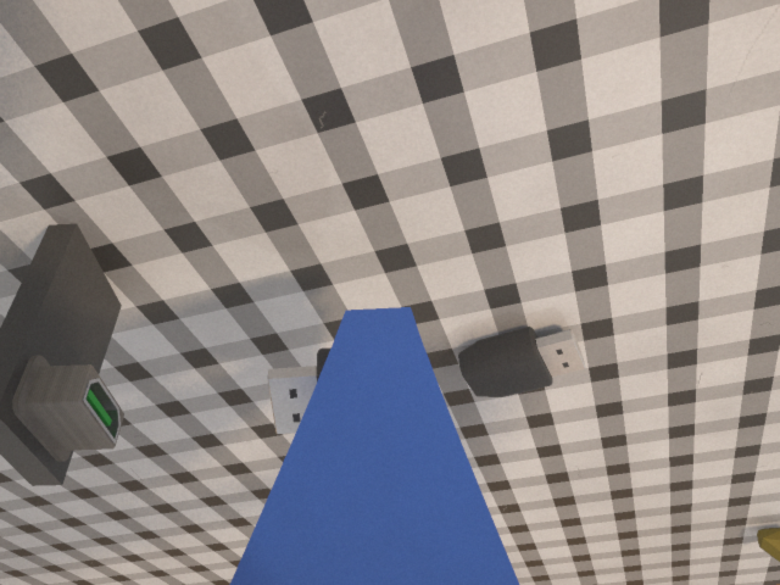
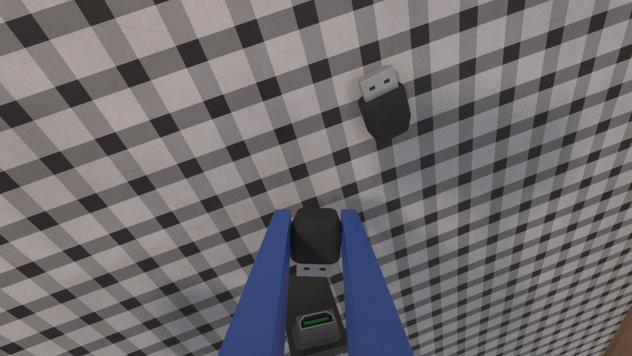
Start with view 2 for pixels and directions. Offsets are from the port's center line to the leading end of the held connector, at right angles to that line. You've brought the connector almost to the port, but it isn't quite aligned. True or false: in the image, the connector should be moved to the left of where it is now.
False

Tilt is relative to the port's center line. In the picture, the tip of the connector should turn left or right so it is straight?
right

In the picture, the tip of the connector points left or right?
left

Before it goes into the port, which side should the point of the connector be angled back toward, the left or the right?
It should be angled back toward the right.

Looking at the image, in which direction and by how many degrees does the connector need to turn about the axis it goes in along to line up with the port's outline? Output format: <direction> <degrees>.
counterclockwise 14

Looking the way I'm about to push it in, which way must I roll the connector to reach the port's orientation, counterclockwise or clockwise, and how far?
Counterclockwise, 14°.

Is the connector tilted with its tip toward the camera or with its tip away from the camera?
It's tilted 5° with its tip toward the camera.
